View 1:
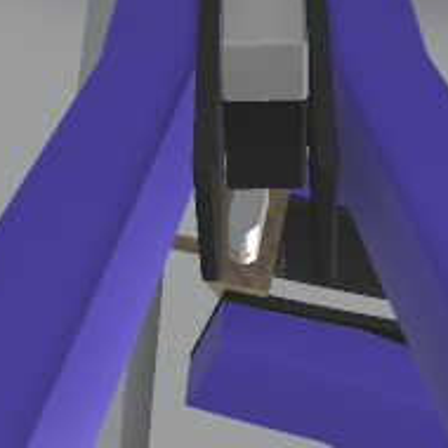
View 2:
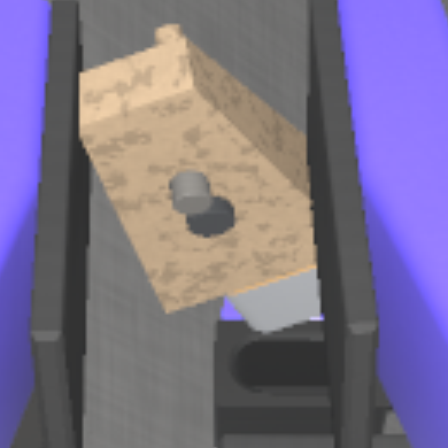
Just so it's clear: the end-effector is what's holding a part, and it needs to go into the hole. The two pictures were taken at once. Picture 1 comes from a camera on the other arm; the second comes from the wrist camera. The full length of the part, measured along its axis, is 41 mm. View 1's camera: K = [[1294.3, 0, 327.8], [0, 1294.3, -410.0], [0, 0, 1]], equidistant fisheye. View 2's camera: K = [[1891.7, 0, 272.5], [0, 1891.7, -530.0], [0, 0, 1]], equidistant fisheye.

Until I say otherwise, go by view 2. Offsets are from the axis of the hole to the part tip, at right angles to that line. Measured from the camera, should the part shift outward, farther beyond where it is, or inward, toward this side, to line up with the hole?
Inward
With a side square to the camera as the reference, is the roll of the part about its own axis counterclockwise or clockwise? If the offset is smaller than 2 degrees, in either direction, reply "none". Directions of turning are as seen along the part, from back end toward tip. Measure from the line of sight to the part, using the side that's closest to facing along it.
clockwise
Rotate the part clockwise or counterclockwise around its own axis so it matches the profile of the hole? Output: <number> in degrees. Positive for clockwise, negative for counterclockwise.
11.4
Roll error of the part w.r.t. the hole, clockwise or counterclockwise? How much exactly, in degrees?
counterclockwise, 11.4 degrees
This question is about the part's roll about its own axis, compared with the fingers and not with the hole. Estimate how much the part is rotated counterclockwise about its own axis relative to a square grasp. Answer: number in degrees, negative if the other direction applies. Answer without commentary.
7.5
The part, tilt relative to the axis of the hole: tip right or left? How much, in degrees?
right, 21.0 degrees
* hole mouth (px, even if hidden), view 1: (265, 138)
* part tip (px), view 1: (249, 192)
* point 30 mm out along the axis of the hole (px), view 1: (268, 282)
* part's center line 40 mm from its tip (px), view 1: (246, 278)
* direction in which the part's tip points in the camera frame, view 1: [0.07, -0.73, -0.68]
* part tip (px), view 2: (305, 302)
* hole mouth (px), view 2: (301, 363)
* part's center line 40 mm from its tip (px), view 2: (134, 86)
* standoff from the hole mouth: 10 mm
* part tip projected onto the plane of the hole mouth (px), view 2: (302, 343)
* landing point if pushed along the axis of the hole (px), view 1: (248, 139)
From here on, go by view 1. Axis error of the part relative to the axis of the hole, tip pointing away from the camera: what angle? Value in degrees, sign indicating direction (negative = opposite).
-20.9
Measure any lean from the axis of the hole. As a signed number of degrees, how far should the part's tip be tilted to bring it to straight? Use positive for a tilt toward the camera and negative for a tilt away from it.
-20.9°
